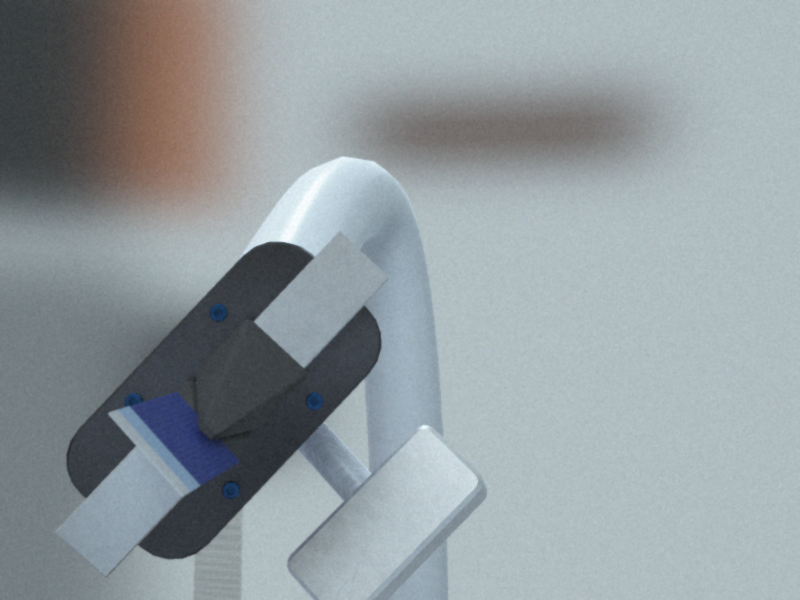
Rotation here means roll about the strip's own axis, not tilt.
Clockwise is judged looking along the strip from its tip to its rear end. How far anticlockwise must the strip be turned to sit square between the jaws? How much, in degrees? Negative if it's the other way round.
4
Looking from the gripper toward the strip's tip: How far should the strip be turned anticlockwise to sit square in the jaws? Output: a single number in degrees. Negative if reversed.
-4
